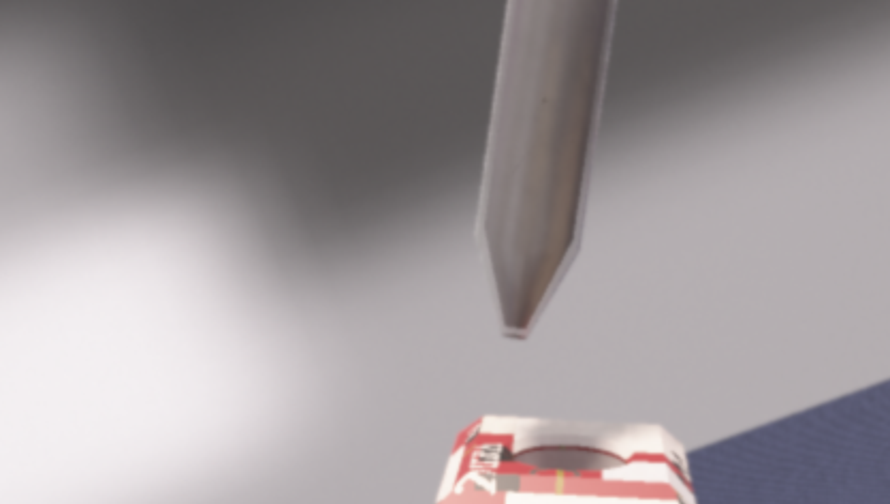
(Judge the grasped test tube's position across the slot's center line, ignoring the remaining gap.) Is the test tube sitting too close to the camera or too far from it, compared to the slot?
Too close
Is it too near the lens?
Yes
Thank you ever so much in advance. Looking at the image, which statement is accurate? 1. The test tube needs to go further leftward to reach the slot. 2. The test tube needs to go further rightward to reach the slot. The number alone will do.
2
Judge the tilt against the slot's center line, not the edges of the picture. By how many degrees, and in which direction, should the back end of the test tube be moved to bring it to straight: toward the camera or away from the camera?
2.5°, toward the camera
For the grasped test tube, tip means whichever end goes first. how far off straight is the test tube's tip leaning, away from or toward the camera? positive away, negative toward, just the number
-2.5°
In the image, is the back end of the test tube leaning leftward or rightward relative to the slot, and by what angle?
Rightward, 5.8°
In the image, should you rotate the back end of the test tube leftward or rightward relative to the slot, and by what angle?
Leftward, 5.8°
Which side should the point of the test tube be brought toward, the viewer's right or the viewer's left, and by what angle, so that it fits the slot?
The viewer's right, 5.8°
